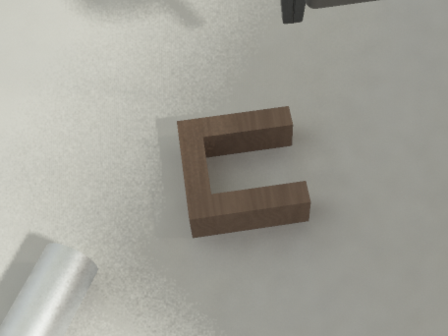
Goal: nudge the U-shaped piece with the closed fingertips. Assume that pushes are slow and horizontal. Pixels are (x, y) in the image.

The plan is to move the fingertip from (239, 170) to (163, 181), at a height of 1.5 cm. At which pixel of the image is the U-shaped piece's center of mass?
(231, 171)

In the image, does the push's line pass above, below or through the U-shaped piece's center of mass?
Through it

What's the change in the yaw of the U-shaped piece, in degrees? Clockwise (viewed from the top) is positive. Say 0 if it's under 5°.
0
